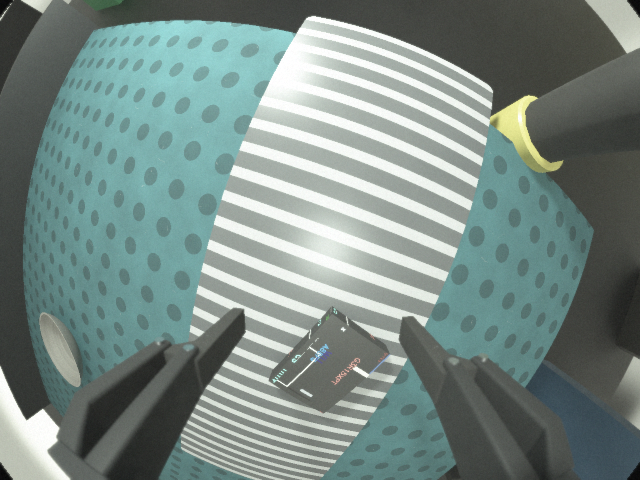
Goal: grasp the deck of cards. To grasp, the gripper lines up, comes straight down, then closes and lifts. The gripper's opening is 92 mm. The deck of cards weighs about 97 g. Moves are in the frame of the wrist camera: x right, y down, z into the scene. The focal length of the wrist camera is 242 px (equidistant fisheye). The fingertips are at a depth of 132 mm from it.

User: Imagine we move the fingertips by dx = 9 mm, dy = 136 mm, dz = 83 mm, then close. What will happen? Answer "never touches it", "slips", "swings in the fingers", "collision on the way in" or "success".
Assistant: never touches it

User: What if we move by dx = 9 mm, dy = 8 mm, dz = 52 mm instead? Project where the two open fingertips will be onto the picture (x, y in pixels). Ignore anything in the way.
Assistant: (275, 309) and (389, 314)

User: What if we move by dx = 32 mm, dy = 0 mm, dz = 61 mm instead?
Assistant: (304, 298) and (413, 301)

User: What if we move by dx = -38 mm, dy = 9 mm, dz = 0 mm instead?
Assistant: (192, 329) and (336, 346)

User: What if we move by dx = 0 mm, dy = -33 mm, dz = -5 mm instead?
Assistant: (239, 267) and (406, 276)

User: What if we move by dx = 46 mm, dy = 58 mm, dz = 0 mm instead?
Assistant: (321, 402) and (450, 394)

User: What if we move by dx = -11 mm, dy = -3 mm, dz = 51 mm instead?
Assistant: (250, 295) and (366, 302)

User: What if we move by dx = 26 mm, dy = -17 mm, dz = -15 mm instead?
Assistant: (284, 301) and (454, 304)

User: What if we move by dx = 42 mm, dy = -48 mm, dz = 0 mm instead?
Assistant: (315, 240) and (464, 247)
